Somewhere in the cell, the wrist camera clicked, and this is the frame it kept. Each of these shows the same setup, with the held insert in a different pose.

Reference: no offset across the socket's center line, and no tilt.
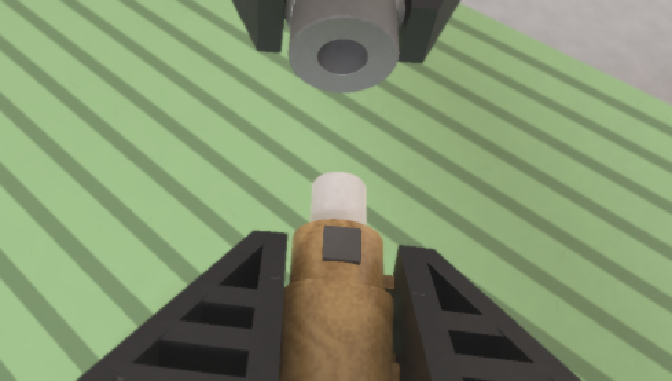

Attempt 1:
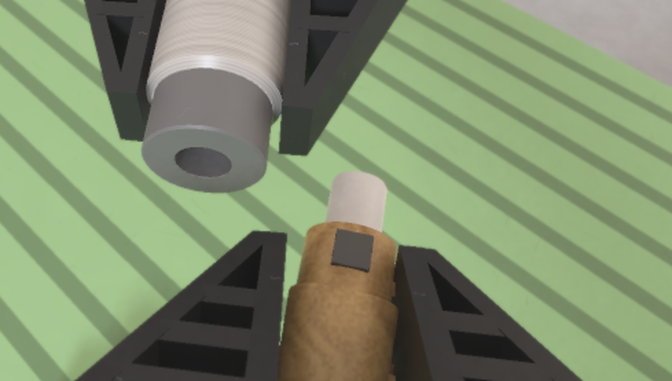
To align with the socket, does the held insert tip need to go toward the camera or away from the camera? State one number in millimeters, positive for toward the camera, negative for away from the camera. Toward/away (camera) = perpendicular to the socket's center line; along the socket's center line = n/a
0.9
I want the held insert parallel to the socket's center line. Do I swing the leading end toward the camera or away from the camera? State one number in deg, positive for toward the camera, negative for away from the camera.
-0.6
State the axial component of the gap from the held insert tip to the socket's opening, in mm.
0.6

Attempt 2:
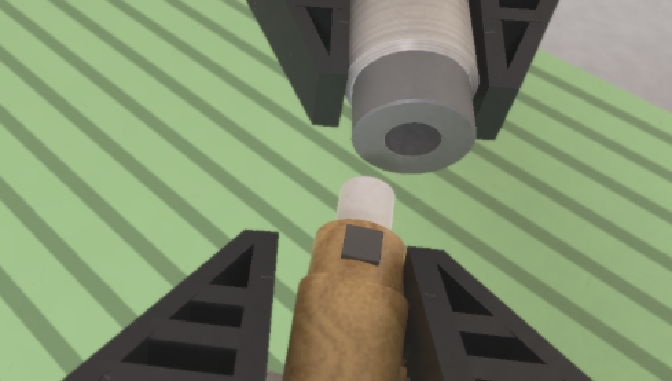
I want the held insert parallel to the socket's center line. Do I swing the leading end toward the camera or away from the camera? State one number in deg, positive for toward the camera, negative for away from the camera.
4.2
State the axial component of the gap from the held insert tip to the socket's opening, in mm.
10.9

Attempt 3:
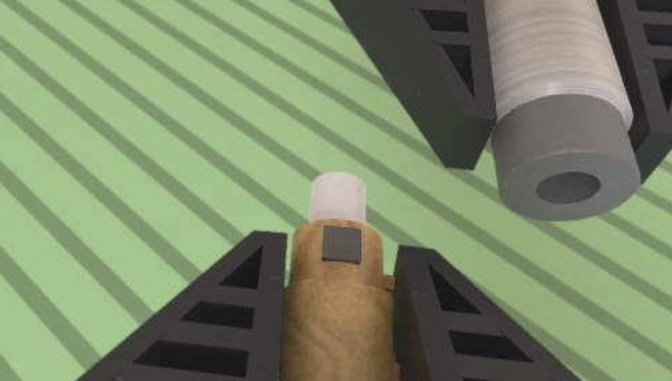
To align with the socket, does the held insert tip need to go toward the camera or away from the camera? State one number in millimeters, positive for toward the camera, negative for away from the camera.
-11.1
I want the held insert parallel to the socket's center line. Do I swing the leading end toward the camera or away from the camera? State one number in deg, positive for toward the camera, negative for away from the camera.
0.0
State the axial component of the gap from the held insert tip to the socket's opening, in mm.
4.2

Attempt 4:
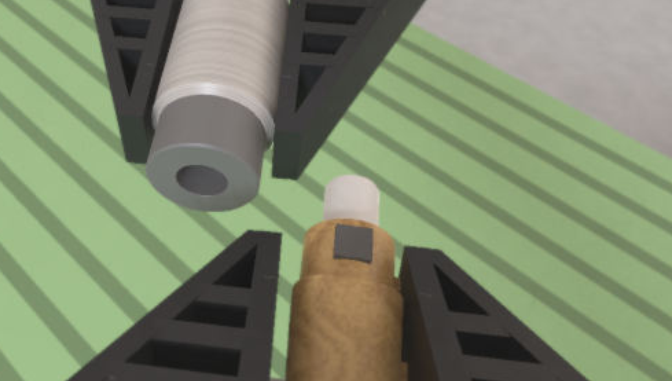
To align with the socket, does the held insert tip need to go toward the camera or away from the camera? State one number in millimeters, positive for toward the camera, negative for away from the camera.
-7.1
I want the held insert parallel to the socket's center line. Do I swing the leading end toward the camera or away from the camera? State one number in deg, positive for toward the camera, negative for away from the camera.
2.1
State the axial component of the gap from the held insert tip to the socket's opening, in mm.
3.1

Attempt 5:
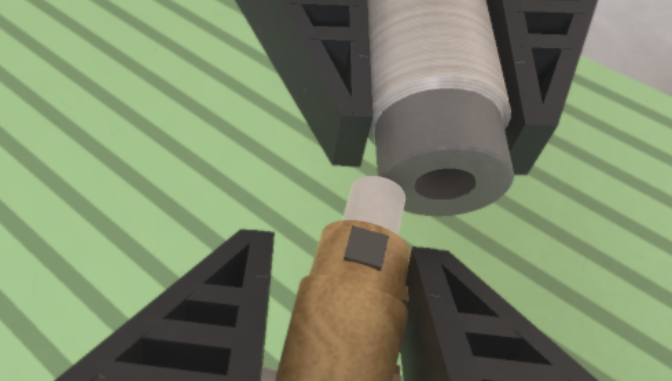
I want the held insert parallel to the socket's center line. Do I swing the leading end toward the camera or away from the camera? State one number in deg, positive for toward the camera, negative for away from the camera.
4.9
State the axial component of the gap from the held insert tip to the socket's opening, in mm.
1.3
